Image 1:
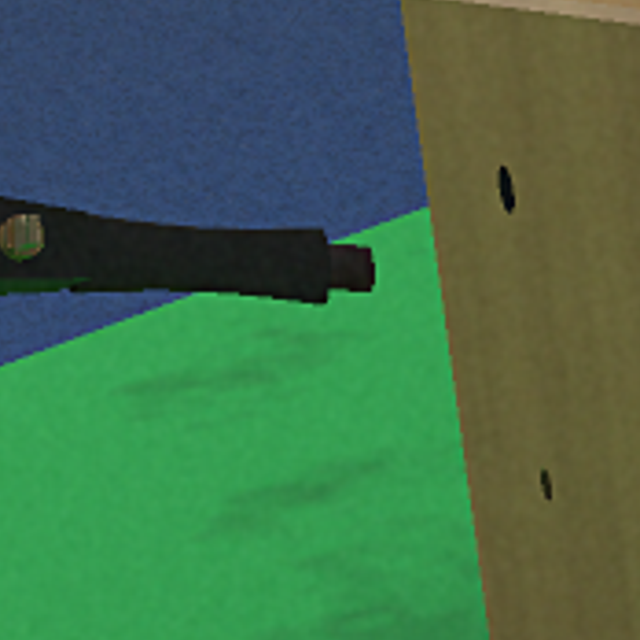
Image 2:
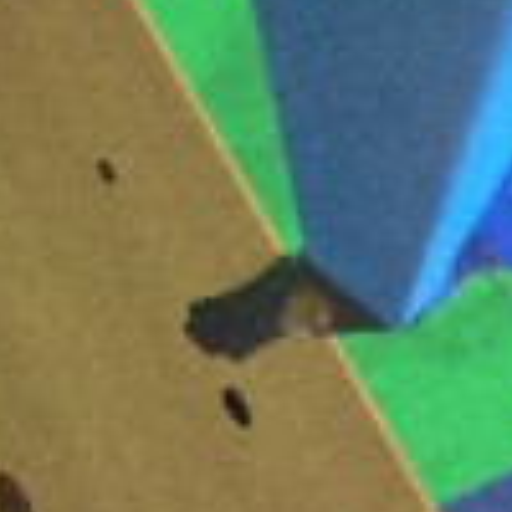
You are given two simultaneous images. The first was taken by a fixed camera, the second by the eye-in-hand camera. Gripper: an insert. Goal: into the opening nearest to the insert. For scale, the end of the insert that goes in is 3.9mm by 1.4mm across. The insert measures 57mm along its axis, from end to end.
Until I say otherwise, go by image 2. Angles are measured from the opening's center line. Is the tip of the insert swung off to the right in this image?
No.
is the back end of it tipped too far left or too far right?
right
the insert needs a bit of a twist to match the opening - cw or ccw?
cw
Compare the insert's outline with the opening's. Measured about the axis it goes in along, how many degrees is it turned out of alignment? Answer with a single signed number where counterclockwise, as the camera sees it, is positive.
+21 degrees
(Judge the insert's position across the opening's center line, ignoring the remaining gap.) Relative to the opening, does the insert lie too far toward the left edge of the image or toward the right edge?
It lies too far toward the left edge.
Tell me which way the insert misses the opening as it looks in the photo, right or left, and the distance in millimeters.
Left, 4.4 millimeters
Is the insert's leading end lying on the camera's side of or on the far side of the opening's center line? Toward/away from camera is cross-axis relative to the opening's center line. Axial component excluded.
camera's side
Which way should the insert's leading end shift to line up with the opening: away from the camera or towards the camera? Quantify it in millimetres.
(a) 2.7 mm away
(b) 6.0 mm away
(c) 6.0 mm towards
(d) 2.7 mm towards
a
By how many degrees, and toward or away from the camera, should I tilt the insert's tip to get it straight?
13 degrees, toward the camera.
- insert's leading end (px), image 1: (369,269)
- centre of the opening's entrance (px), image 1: (506,189)
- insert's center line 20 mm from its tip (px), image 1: (152,256)
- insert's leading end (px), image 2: (199,339)
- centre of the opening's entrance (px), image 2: (236,407)
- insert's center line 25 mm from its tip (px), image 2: (302,292)
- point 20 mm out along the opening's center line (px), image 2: (258,316)
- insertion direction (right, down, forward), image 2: [0.00, 0.43, 0.91]
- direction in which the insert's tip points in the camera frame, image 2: [-0.22, 0.16, 0.96]
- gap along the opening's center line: 18.8 mm
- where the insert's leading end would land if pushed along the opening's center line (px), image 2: (183,423)
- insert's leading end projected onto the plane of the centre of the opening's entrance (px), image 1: (546,203)
